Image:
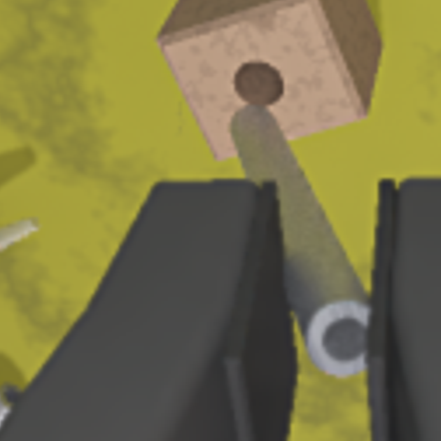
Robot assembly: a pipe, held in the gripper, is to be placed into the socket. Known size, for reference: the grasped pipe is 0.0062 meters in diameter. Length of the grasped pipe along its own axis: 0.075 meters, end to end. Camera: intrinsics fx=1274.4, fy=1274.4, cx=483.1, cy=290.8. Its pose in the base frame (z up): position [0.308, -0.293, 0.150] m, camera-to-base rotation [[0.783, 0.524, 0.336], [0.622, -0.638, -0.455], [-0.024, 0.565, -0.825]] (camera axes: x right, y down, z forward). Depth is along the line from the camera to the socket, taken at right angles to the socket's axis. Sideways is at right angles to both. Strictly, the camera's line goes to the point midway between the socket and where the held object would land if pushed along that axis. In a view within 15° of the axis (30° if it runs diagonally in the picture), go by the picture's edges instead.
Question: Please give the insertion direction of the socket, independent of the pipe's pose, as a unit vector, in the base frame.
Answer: [0.00, 0.00, -1.00]

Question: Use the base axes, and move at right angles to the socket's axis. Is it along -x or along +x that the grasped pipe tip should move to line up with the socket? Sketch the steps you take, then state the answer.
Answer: Move right ≈ -1.4 mm, along [0.97, 0.25, 0.00]
Move to the far side ≈ -1.5 mm, along [0.25, -0.97, 0.00]
x: -1.4 × 0.97 + -1.5 × 0.25 = -1.7 mm
So: -x

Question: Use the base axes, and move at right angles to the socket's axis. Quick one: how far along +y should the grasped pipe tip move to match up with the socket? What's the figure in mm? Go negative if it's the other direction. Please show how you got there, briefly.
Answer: Move right ≈ -1.4 mm, along [0.97, 0.25, 0.00]
Move to the far side ≈ -1.5 mm, along [0.25, -0.97, 0.00]
y: -1.4 × 0.25 + -1.5 × -0.97 = 1.1 mm
So: 1.1

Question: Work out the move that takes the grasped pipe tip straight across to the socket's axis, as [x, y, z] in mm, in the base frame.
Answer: [-1.7, 1.1, 0.0]

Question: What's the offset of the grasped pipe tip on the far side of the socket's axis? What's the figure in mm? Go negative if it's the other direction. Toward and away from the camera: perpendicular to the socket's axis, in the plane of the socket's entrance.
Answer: 1.5

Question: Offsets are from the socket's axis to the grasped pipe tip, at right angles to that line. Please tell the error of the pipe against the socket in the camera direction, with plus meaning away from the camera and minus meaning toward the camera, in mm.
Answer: +1.5 mm

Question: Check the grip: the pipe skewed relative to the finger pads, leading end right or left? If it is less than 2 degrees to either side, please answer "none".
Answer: left

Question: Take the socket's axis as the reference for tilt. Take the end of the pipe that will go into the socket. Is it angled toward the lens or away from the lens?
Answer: Away from the lens

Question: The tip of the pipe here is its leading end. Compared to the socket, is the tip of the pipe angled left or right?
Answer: Left.

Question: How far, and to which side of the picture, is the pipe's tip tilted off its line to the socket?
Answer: 9° to the left

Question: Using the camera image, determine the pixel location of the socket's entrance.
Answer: [258, 84]

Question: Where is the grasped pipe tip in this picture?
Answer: [253, 128]

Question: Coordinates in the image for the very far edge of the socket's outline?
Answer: [250, 105]

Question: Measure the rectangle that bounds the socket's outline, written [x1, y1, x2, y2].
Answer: [233, 60, 284, 107]

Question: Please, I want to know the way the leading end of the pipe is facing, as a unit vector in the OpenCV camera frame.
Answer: [-0.26, -0.33, 0.91]

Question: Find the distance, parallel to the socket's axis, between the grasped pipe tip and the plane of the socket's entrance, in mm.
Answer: 9.0 mm

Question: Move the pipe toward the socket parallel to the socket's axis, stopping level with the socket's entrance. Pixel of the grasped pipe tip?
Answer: [265, 97]

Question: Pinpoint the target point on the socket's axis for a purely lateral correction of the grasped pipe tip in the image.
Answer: [247, 114]

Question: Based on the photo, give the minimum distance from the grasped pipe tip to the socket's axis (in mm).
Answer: 2.1 mm
